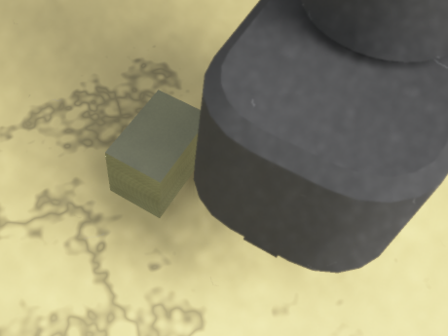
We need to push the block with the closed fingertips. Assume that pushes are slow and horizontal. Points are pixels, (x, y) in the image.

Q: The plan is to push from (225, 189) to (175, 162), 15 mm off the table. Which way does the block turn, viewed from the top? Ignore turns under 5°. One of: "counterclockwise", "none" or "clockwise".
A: none
